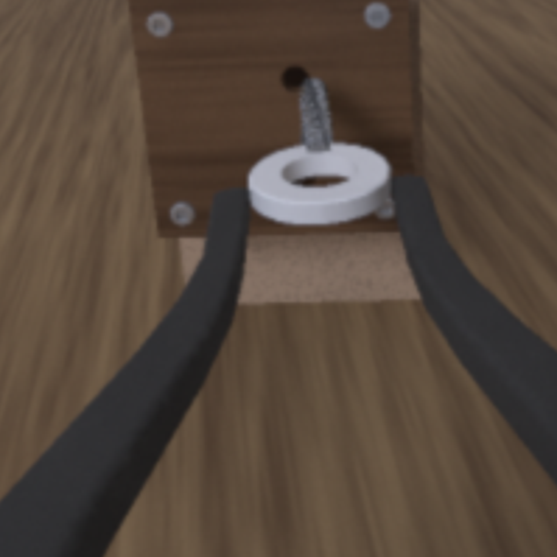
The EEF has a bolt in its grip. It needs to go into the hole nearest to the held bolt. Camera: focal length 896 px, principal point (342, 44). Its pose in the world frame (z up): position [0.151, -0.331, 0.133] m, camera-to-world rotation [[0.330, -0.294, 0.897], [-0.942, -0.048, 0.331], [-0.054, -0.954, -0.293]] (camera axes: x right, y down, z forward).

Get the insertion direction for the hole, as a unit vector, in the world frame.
[0.96, 0.29, 0.00]
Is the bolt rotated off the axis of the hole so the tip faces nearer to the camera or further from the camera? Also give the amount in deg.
2° further
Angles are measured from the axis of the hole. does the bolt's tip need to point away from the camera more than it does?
no
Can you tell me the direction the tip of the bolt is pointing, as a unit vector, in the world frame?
[0.92, 0.38, -0.01]
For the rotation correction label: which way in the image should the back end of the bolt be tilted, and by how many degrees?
Left, 5°
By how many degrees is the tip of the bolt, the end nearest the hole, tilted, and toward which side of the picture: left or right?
5° to the left
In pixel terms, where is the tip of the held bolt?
(314, 90)
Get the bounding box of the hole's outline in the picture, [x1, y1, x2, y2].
[281, 66, 309, 93]
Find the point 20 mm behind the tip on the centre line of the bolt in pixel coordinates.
(316, 133)
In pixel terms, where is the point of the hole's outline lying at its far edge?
(292, 92)
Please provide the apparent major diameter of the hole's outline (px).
29
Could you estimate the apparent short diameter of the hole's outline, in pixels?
27
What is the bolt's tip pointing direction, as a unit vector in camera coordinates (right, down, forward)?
[-0.05, -0.28, 0.96]
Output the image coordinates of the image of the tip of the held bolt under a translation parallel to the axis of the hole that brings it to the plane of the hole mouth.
(316, 80)
